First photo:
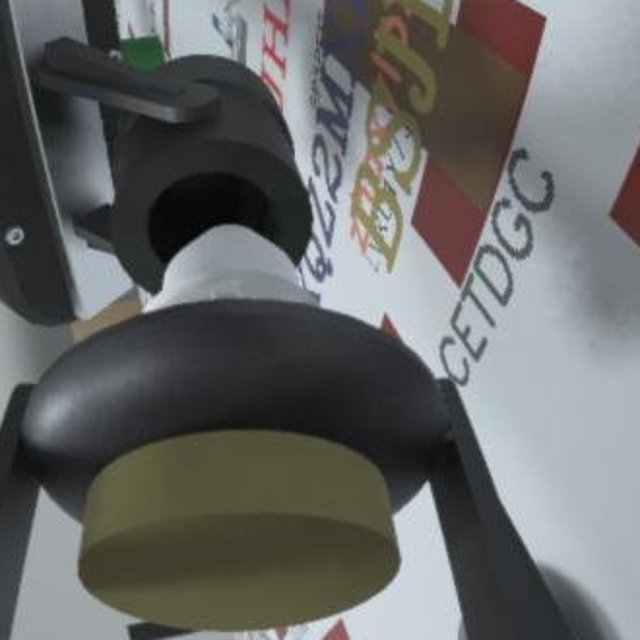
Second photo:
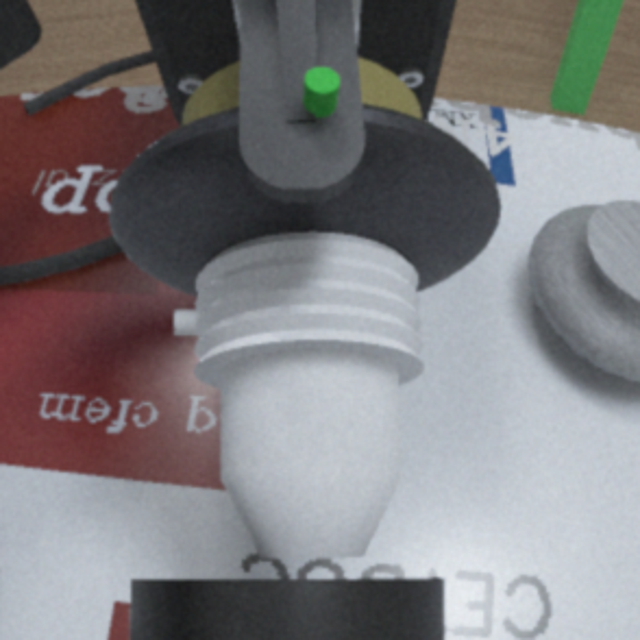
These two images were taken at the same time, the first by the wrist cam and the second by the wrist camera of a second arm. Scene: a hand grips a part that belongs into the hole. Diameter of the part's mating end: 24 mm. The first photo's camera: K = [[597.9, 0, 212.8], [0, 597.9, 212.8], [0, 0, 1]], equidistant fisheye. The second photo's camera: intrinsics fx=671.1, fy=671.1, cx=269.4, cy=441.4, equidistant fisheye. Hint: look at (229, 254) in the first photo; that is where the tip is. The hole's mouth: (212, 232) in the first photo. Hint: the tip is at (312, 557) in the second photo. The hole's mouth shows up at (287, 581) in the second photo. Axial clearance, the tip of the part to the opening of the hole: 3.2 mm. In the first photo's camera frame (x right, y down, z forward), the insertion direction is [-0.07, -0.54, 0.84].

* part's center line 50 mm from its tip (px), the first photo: (236, 481)
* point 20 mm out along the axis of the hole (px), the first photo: (221, 300)
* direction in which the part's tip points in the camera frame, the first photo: [0.00, -0.54, 0.84]
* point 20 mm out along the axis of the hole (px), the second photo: (287, 427)
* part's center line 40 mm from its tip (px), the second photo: (306, 269)
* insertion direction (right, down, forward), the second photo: [0.00, 0.98, -0.22]
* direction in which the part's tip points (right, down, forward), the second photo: [0.01, 0.99, -0.15]
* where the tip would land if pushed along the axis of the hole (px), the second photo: (312, 581)
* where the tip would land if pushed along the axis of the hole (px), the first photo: (228, 244)
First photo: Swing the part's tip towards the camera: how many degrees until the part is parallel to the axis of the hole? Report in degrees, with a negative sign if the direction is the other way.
0.6
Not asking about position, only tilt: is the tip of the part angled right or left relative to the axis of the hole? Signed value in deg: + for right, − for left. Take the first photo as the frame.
4.0
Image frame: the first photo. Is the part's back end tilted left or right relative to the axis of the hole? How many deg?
left, 4.0 deg
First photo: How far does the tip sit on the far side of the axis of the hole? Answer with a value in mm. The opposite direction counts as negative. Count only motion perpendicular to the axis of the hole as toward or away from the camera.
3.4
